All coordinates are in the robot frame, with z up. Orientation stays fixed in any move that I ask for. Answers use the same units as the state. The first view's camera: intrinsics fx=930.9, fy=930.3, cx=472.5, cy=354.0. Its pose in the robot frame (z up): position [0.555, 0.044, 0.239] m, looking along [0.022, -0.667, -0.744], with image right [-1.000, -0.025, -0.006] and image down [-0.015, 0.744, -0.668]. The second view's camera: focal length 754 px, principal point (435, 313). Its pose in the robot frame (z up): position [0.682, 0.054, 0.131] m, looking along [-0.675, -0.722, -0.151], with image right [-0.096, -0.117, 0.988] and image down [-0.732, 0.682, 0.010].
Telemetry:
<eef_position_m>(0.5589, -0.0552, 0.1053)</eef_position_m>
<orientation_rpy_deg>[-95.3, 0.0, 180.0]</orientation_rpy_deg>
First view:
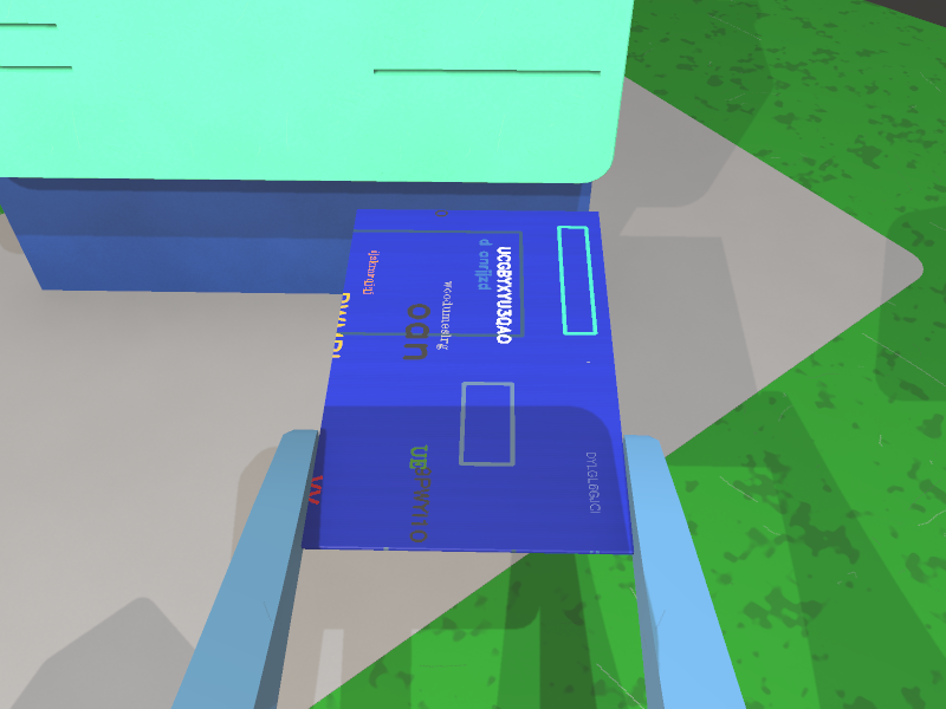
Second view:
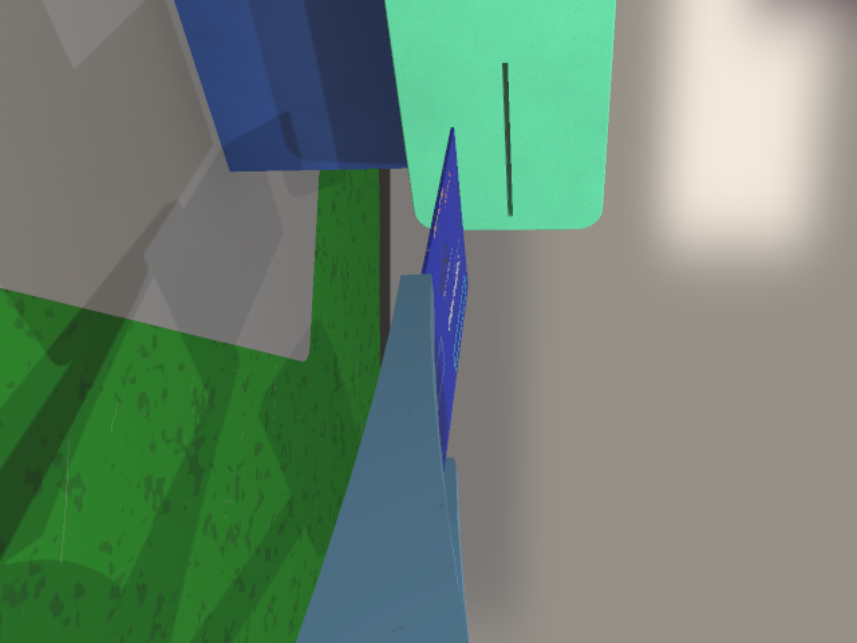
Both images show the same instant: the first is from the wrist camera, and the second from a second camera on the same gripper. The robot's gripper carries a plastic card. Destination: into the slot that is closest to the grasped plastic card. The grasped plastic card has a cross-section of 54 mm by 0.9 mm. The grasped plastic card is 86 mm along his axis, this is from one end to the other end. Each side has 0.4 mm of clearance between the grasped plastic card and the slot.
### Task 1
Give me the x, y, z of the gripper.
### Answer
(0.5589, -0.0552, 0.1053)
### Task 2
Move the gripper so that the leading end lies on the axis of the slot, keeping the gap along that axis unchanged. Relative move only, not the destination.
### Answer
(-0.0014, 0.0000, 0.0114)
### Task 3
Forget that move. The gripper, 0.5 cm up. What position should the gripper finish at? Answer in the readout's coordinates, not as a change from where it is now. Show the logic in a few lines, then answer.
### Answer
Now at (0.5589, -0.0552, 0.1053)
Move by (0.0000, 0.0000, 0.0050)
x: 0.5589 + 0.0000 = 0.5589
y: -0.0552 + 0.0000 = -0.0552
z: 0.1053 + 0.0050 = 0.1103
So: (0.5589, -0.0552, 0.1103)
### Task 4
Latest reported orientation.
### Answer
[-95.3, 0.0, 180.0]
